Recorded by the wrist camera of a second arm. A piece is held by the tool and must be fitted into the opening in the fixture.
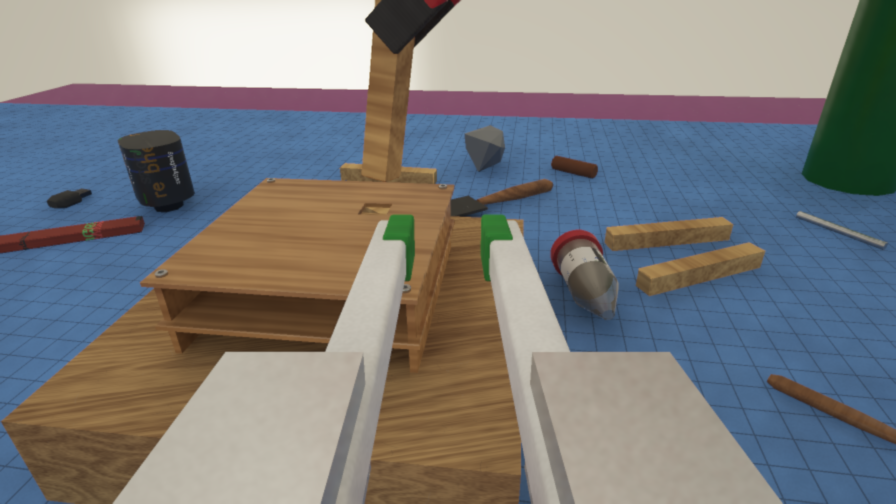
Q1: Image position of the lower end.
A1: [381, 176]

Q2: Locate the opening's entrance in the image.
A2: [375, 208]

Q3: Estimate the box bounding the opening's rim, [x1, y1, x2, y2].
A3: [357, 202, 392, 215]

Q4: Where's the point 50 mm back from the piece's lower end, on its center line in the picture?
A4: [391, 64]

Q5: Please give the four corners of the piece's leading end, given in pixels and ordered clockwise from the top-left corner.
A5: [363, 176], [377, 172], [398, 177], [384, 181]

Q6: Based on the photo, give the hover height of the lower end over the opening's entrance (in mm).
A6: 16.6 mm

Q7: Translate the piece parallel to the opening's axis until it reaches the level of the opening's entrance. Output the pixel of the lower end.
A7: [383, 209]

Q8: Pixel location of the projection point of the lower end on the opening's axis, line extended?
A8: [372, 176]

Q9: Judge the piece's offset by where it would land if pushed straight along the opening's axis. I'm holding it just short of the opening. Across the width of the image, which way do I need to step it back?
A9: To the left.

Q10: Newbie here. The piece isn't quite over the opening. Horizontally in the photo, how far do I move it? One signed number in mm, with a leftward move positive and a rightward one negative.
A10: +4.0 mm

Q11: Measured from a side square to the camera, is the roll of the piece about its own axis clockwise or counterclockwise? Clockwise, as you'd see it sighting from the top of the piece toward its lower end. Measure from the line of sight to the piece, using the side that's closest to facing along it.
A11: clockwise

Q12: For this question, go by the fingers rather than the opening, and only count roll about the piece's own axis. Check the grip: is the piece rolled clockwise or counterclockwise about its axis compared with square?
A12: clockwise

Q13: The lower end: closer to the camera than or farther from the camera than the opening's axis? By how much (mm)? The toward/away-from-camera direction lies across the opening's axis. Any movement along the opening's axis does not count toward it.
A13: closer, 1.2 mm

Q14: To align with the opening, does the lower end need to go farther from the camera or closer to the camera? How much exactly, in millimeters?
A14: farther, 1.2 mm

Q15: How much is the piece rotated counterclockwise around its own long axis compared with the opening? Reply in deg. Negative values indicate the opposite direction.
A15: -19

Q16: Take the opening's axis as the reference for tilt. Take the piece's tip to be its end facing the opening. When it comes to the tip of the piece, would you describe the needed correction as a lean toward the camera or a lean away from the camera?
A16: Away

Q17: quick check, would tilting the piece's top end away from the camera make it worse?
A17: yes

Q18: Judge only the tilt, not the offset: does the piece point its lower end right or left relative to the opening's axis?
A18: left

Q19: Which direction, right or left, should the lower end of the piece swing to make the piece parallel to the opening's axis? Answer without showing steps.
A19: right
